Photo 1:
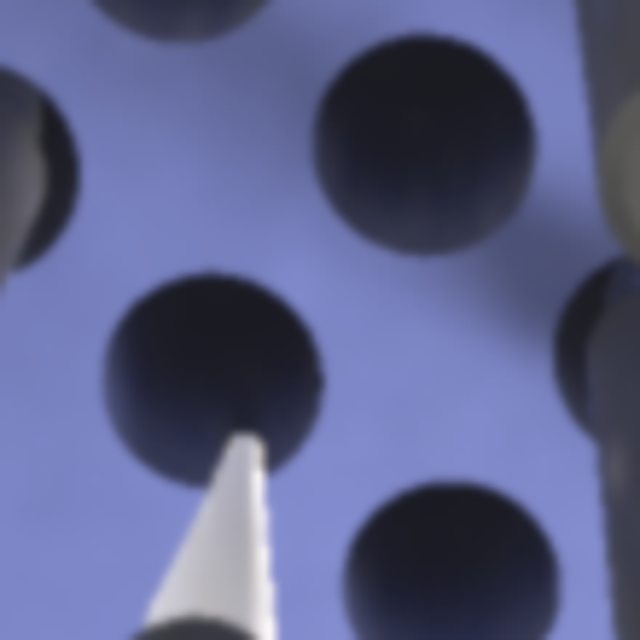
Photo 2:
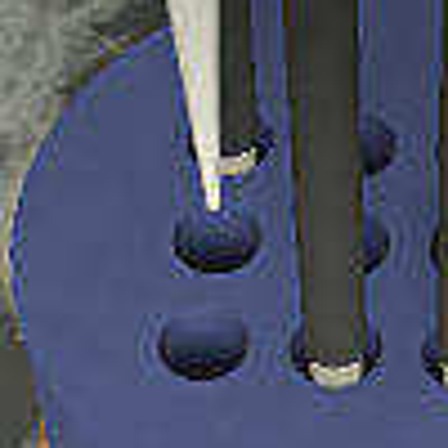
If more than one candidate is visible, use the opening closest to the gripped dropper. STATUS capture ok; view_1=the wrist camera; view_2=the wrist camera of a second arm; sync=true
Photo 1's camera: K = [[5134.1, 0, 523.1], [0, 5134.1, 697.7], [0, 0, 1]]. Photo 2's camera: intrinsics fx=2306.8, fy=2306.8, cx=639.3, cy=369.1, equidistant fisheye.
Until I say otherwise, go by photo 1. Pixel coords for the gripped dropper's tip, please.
x=244, y=448

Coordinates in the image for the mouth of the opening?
x=212, y=381

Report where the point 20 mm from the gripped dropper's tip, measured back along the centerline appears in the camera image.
x=225, y=549

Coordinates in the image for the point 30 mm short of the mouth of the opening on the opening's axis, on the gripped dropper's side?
x=180, y=524

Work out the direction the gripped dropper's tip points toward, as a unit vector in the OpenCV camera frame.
[-0.01, -0.28, 0.96]

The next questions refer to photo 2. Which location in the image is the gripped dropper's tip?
x=213, y=204

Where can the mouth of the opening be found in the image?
x=217, y=238

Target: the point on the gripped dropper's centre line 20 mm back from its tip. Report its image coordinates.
x=202, y=97

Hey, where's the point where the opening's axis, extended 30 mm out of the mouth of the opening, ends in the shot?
x=200, y=81

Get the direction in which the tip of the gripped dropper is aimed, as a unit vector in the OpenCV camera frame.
[-0.08, 0.57, 0.82]

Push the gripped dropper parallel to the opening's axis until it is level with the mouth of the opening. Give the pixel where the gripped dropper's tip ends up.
x=218, y=252

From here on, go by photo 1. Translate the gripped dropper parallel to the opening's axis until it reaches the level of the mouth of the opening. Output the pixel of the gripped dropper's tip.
x=253, y=404

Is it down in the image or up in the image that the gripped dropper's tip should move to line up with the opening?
up

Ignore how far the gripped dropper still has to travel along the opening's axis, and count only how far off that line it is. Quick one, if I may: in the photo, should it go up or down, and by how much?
Up, 1.2 mm

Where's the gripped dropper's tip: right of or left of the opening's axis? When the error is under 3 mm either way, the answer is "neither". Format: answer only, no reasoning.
neither

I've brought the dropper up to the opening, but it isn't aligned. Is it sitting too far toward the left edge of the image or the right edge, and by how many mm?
The right edge, 2.1 mm
